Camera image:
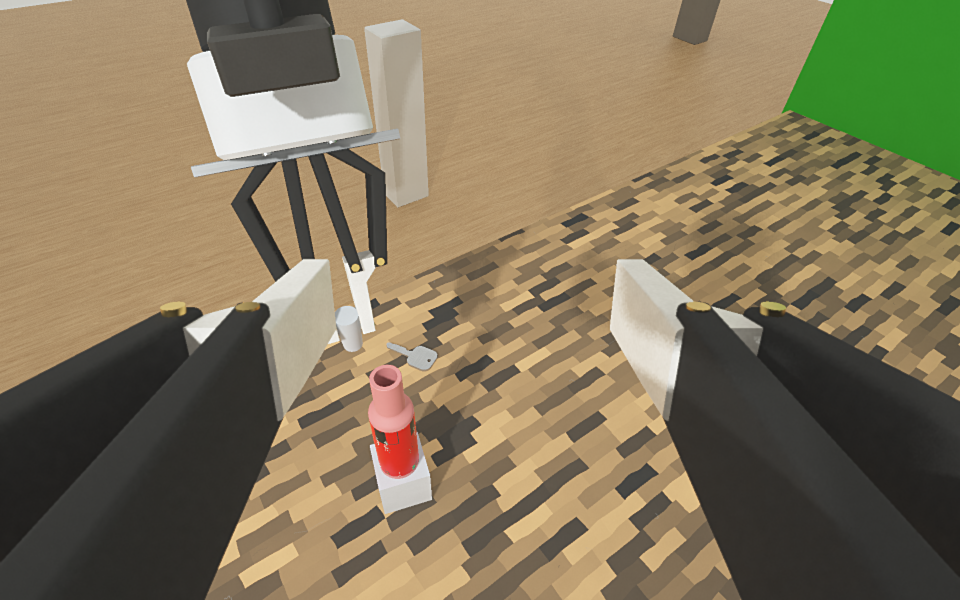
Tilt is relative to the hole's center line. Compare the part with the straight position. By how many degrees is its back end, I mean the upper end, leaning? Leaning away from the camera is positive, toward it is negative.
-5°
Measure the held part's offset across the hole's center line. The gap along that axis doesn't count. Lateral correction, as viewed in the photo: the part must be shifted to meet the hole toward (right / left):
Right
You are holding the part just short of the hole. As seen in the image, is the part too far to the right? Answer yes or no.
No
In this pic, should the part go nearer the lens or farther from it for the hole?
Nearer
